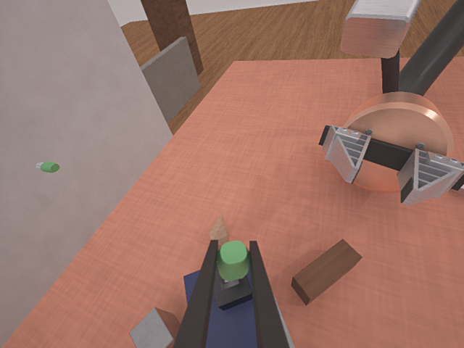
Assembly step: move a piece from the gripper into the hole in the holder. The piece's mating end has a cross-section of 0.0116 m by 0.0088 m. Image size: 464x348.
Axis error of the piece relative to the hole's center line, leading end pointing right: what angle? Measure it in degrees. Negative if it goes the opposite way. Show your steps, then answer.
Leading end at (233, 274)
30 mm back along its center line: (233, 256)
If it were straight, that would be at (223, 258)
The difference has a component of 9.5 px right
At about 1.9 px/mm, that's 9.5 / 1.9 = 5.0 mm
Its upper end leans asin(5.0 / 30) = 10° that way, so its leading end points left
So: -10

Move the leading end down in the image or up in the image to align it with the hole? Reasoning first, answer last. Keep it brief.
Leading end at (233, 274), hole at (229, 281)
Gap along the axis ≈ 9.8 mm
Pushed straight in, it lands at (235, 278)
Its miss has a component of 2.2 px up in the image
Scale that way ≈ 1.65 px/mm
Offset = 2.2 / 1.65 = 1.3 mm
So: down
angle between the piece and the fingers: 56°
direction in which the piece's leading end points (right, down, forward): [0.00, 0.67, 0.74]
